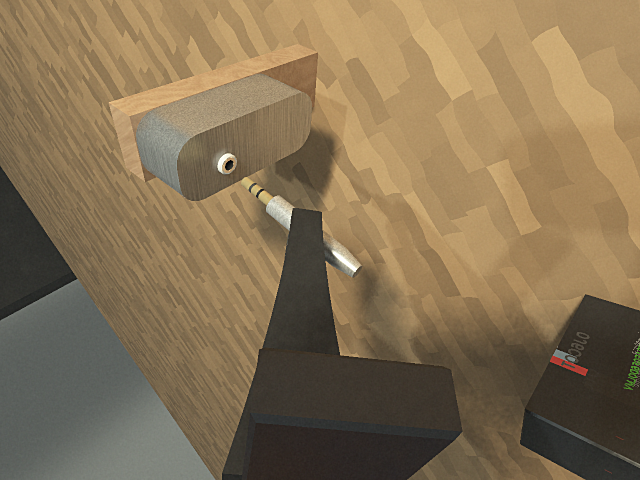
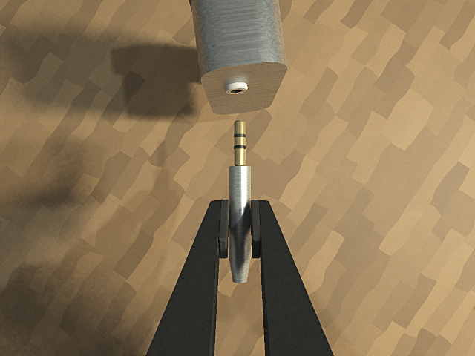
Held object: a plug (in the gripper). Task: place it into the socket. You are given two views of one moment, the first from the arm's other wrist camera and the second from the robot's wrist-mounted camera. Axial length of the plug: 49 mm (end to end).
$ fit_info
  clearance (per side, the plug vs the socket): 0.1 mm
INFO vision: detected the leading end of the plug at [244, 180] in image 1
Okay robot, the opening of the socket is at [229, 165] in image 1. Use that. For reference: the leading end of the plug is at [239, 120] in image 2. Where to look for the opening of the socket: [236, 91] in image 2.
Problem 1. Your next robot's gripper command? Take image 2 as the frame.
Tilt the plug's rear end 7° right, pivoting on its tip. Shift the plug 2.0 mm farther from the camera. Then push it straight in.
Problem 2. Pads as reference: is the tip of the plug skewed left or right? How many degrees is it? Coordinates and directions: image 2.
0°
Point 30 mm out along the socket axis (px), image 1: [293, 205]
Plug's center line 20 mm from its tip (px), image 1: [287, 215]
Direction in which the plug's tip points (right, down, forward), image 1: [-0.73, -0.58, 0.36]
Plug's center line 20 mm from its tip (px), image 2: [239, 186]
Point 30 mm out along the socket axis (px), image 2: [248, 186]
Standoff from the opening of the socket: 9.8 mm
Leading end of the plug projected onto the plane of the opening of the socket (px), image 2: [235, 89]
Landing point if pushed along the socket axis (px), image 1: [224, 167]
